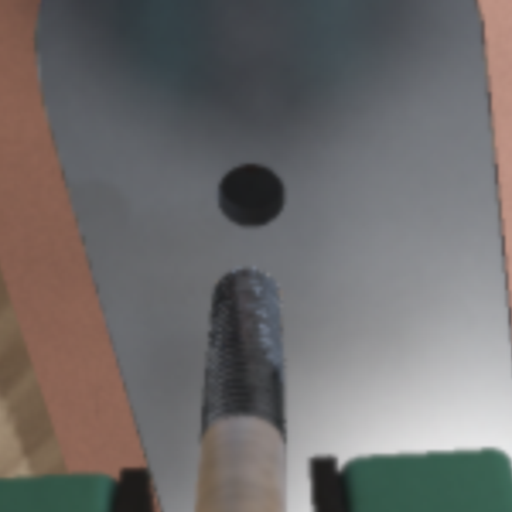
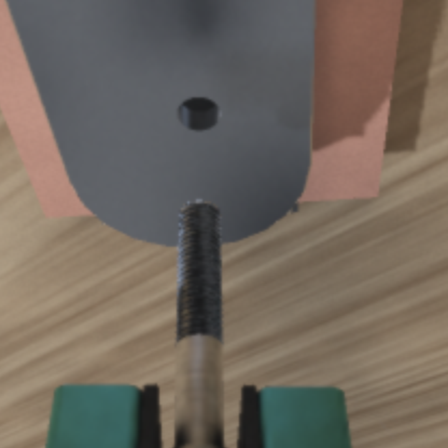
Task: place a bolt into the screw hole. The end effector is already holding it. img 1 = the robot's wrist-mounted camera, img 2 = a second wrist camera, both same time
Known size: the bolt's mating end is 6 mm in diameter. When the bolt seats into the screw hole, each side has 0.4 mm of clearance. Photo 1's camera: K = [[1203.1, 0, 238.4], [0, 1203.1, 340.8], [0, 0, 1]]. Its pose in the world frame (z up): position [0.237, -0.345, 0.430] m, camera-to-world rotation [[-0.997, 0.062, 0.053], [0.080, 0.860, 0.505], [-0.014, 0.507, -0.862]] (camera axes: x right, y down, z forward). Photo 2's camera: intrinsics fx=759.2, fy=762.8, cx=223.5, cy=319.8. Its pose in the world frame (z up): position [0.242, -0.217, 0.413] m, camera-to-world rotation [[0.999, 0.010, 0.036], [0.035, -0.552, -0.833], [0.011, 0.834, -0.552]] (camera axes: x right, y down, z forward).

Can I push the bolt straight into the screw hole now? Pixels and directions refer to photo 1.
Yes. It's lined up and straight, so guide it straight in.

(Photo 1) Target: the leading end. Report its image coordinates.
(246, 297)

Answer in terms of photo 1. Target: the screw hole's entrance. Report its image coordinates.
(251, 196)

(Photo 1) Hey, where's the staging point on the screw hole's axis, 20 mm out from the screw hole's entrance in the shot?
(250, 292)

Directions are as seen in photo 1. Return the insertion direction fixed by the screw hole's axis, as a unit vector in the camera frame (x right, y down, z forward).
[0.01, -0.51, 0.86]

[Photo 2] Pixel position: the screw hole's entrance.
(198, 114)

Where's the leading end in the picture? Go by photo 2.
(199, 213)

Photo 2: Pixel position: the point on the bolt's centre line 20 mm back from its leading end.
(199, 334)

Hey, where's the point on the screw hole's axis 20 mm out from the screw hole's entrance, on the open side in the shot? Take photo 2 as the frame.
(197, 212)

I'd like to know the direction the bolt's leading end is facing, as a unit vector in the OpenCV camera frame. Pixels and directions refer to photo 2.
[-0.02, -0.83, 0.55]

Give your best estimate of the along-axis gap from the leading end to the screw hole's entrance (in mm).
20 mm

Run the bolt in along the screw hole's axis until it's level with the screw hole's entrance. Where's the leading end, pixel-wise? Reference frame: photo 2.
(200, 113)

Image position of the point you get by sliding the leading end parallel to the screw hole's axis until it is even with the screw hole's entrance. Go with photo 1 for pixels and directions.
(248, 198)

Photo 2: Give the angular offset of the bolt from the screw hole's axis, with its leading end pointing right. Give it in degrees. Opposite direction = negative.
0
